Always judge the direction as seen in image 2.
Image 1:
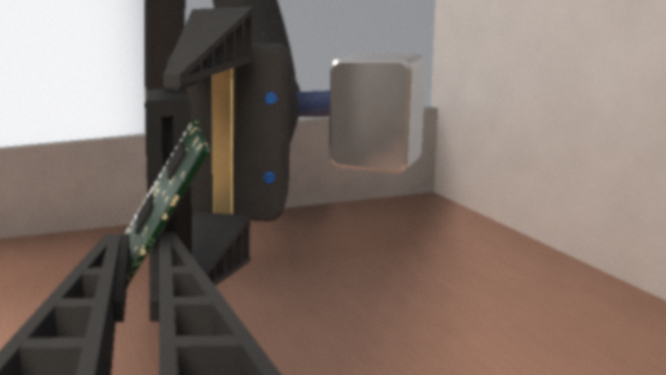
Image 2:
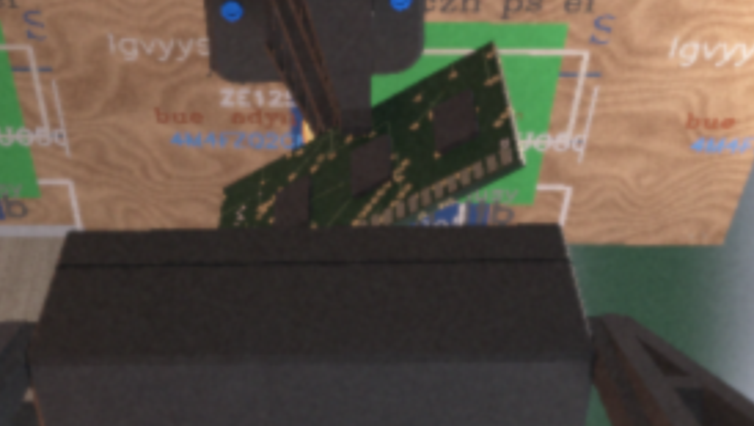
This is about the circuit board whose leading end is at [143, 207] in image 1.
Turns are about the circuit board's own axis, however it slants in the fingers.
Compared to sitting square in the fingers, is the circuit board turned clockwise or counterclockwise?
Counterclockwise
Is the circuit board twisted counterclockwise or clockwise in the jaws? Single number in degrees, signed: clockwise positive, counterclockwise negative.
-31.2
